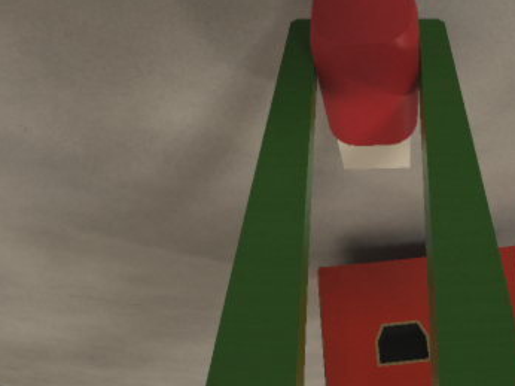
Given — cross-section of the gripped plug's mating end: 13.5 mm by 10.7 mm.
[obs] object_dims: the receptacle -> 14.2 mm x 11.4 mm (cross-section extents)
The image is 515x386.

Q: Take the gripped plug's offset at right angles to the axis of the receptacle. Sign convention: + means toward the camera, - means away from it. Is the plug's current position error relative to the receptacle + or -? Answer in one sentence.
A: The error is -.

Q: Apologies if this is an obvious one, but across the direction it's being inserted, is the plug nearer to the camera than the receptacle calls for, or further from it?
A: further

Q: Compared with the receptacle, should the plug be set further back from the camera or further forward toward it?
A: Further forward

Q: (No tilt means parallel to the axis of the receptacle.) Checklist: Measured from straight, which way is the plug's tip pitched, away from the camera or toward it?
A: The tip is pitched 5° away from the camera.

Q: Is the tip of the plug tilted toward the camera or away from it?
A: away

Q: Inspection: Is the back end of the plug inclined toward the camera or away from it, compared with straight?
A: The back end is inclined 5° toward the camera.

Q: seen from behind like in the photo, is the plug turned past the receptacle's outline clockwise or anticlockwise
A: clockwise

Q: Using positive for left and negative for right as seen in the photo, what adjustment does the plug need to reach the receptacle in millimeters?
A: -6.9 mm

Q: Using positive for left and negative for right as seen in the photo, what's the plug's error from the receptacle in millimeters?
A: +6.9 mm

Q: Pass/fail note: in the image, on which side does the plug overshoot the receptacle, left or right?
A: Left
